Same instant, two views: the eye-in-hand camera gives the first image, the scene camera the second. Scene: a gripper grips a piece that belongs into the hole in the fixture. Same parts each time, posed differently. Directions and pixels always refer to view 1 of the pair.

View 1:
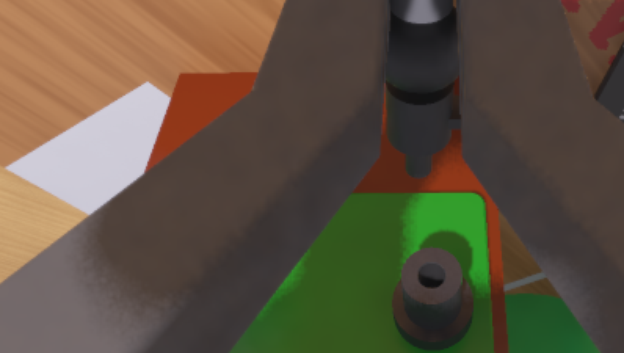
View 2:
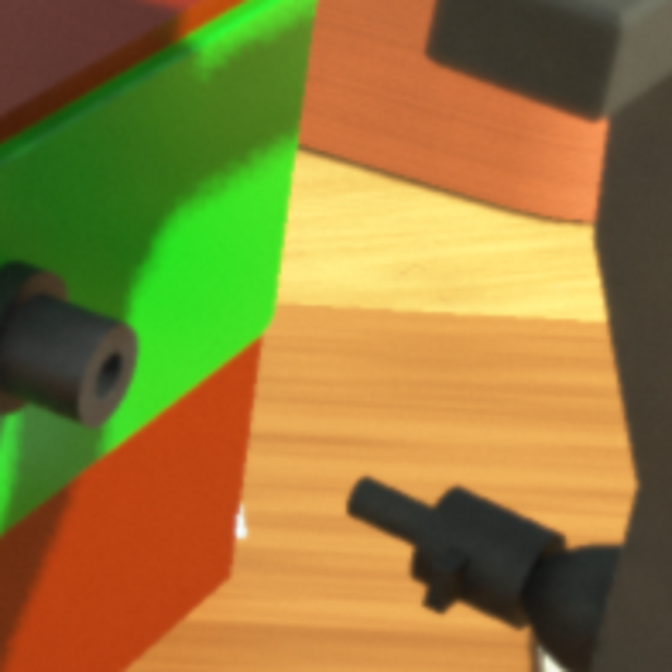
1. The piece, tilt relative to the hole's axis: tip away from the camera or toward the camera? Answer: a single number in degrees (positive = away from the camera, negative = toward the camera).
-3
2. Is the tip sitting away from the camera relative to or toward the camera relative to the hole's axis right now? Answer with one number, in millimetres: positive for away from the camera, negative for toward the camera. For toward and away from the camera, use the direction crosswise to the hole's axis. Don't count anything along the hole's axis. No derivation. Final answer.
+3
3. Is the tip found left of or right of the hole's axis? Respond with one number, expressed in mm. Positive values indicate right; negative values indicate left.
-1
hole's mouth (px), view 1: (431,275)
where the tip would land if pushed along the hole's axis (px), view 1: (423,257)
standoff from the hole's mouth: 25 mm

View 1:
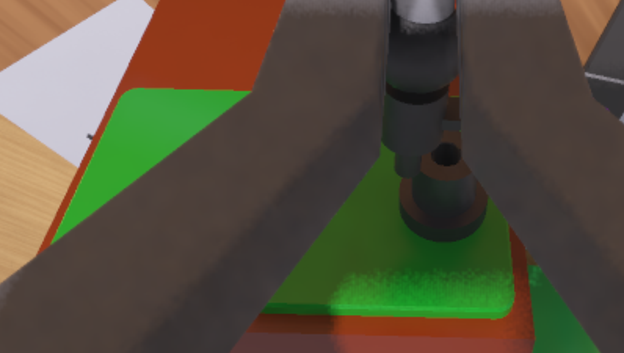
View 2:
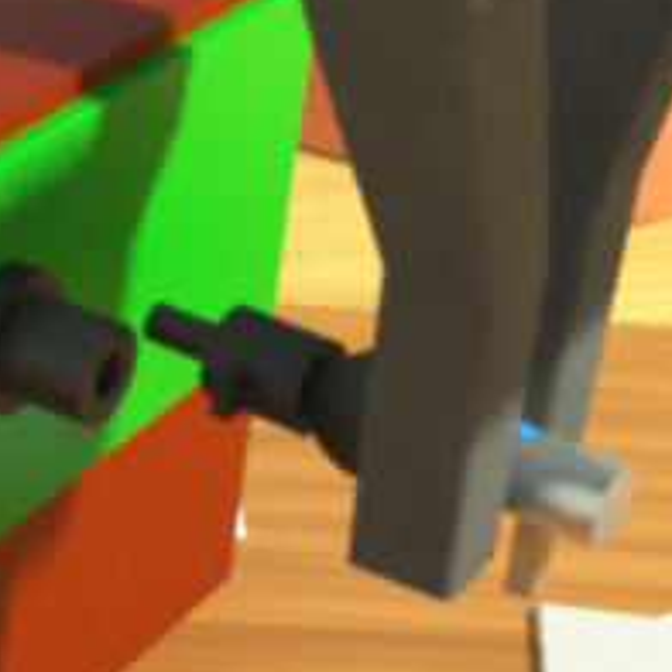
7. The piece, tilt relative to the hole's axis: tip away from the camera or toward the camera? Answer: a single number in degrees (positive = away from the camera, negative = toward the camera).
0
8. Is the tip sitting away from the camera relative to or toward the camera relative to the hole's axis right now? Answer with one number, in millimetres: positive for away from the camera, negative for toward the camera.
-4
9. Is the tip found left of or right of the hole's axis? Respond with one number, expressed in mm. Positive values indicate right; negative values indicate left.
-6
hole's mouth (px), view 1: (446,153)
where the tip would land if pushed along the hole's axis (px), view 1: (407,172)
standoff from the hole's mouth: 1 mm
